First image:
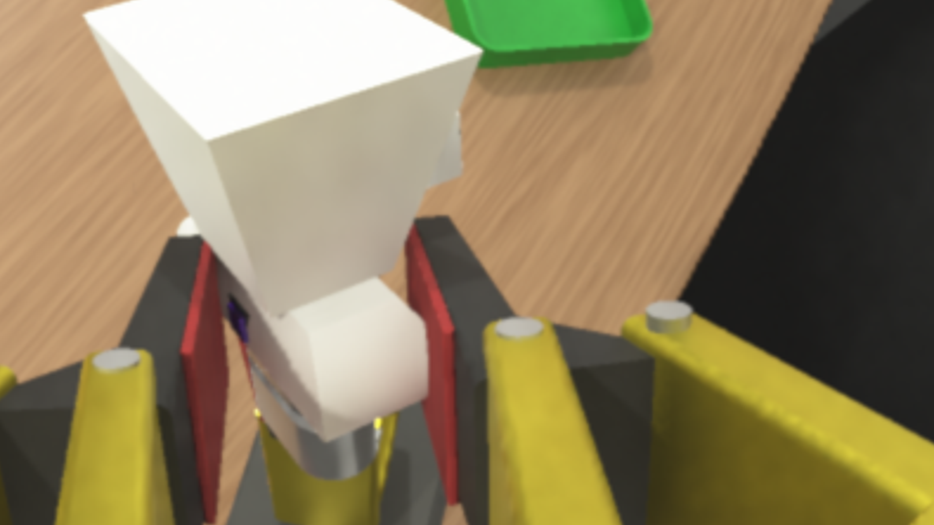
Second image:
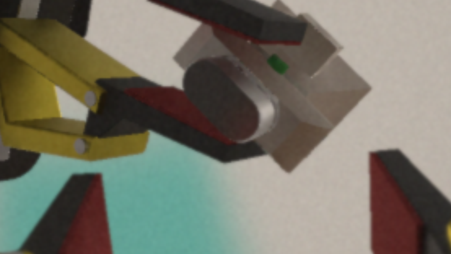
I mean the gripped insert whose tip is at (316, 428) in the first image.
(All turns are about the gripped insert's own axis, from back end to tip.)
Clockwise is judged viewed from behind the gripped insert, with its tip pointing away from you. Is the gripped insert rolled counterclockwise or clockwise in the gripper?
Counterclockwise
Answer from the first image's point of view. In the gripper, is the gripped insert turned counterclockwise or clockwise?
Counterclockwise
